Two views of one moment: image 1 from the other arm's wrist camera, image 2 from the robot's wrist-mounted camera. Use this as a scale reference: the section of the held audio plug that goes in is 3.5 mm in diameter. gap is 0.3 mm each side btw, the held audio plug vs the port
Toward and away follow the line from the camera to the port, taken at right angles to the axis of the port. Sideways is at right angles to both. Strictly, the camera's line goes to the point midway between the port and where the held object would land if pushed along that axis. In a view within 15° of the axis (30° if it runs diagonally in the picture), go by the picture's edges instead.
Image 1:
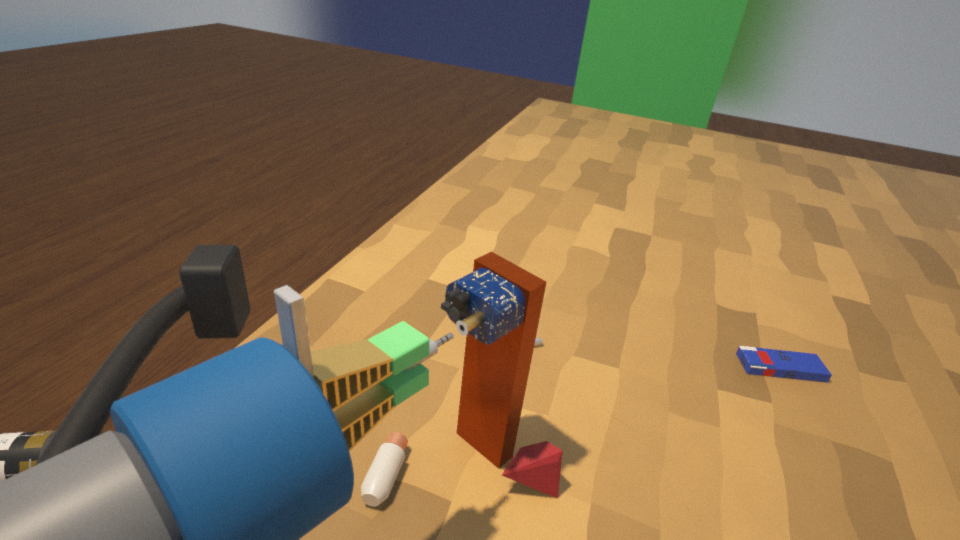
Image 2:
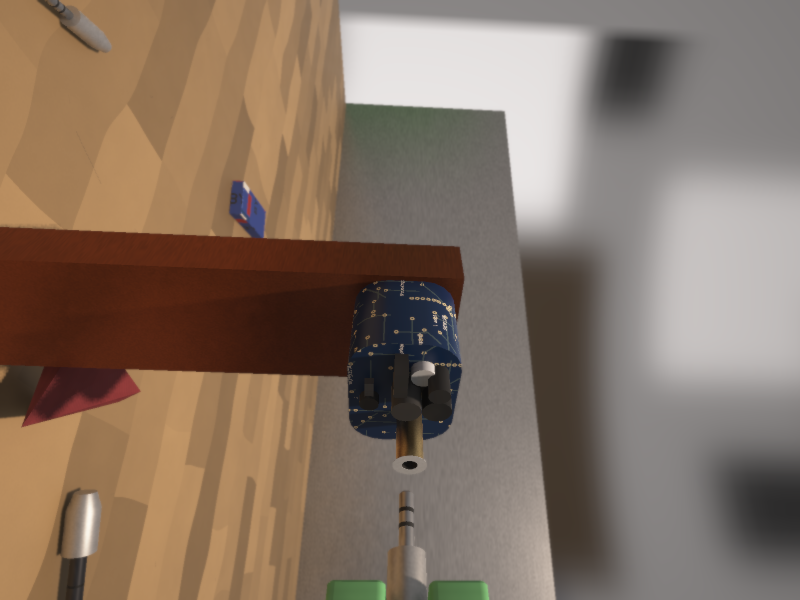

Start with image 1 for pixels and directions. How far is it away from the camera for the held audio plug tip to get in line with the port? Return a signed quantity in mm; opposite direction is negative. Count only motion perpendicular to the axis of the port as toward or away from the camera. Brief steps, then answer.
Image 1: leading end at (452, 335), port at (462, 328)
Image 2: leading end at (406, 492), port at (409, 465)
Let g be the gap along the axis, d the offset away from image 1's camera, and s the offset downward in image 1
s ≈ 0.5 mm
In image 1 it looks 6.4 mm out along the axis: 0.81 g + 0.59 d = 6.4
In image 2 it looks 6.3 mm out along the axis: 0.86 g - 0.35 d + 0.37 s = 6.3
Solving: g = 7.4 mm, d = 0.7 mm
Final answer: -0.7
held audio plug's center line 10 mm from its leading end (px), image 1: (438, 343)
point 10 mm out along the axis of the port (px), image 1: (448, 335)
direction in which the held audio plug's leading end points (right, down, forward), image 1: [0.68, -0.34, 0.65]
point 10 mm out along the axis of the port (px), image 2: (410, 503)
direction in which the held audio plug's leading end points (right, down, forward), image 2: [0.01, -0.65, 0.76]
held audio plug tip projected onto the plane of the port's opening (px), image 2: (406, 464)
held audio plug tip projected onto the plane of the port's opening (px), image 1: (461, 329)
